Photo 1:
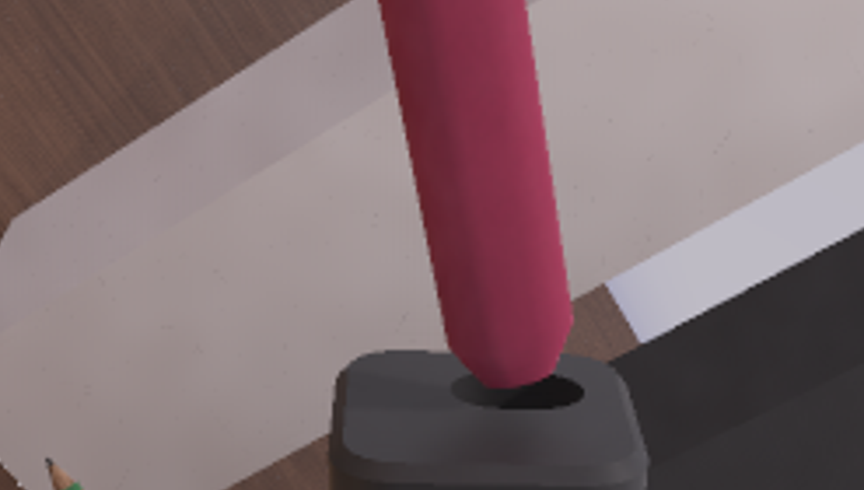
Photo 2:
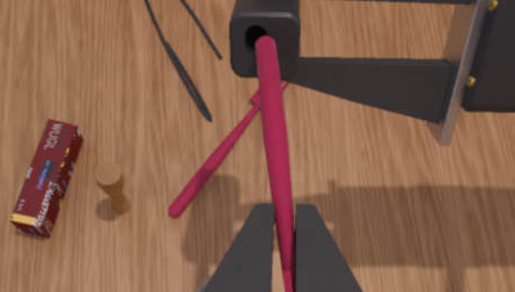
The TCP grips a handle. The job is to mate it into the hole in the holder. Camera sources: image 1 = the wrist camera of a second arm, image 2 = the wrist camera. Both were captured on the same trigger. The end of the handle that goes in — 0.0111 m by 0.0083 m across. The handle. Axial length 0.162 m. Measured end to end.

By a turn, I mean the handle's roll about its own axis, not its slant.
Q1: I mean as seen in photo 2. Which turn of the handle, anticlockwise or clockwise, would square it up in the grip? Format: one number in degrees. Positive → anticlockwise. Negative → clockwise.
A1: -10

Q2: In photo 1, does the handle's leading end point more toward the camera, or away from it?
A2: Away

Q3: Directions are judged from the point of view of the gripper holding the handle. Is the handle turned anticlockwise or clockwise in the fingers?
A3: Anticlockwise
